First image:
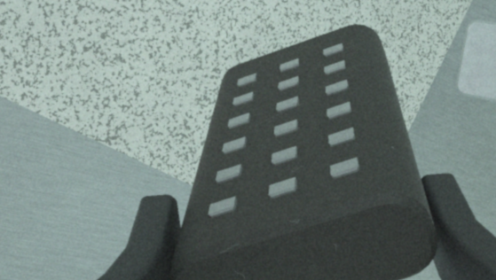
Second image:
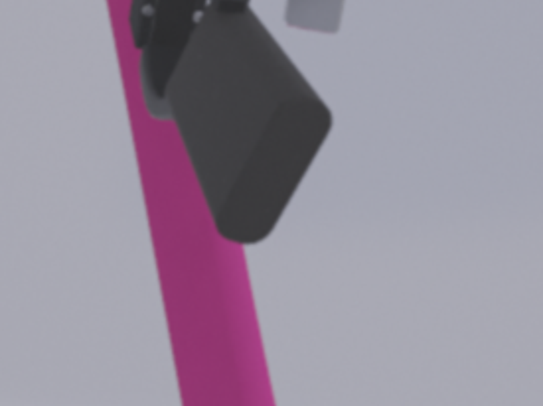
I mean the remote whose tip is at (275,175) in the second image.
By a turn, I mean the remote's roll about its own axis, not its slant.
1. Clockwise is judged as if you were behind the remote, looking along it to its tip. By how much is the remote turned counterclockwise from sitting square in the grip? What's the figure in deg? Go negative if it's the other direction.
17
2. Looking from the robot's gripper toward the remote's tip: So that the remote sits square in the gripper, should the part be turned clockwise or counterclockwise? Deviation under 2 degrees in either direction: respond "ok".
clockwise
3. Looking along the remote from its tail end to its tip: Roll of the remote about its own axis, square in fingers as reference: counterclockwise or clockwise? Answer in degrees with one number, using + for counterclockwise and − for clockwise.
17
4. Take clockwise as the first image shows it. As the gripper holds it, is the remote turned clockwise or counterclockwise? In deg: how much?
counterclockwise, 17 degrees
